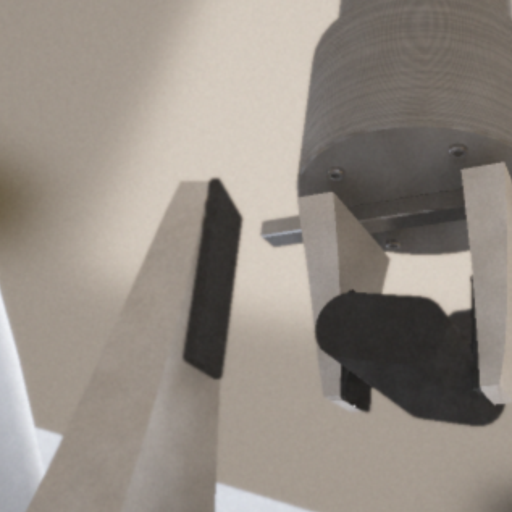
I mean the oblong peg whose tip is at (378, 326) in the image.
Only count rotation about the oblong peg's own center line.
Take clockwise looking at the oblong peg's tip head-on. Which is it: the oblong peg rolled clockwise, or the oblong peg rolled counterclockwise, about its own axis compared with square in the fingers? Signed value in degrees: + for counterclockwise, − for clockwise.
-10
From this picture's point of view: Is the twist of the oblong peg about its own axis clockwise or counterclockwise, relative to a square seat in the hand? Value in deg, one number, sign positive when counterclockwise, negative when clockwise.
-10
